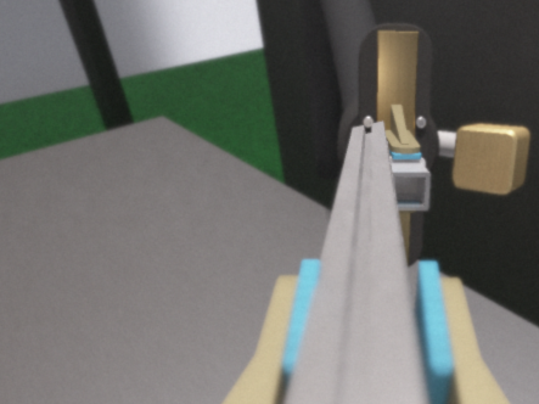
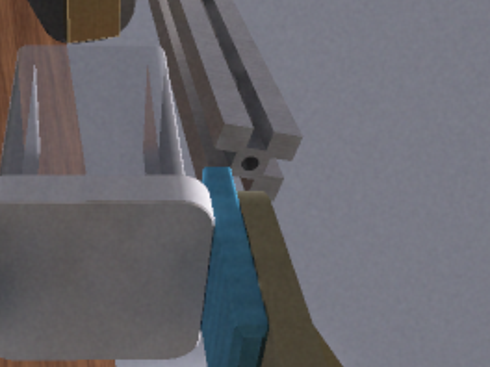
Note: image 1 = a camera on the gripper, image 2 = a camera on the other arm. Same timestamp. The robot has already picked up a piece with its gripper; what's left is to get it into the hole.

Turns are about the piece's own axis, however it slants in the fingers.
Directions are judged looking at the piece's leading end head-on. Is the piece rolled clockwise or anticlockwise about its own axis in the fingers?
Clockwise
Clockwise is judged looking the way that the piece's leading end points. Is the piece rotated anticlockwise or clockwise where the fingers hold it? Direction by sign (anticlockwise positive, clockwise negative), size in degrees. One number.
13
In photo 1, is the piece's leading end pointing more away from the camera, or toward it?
Away
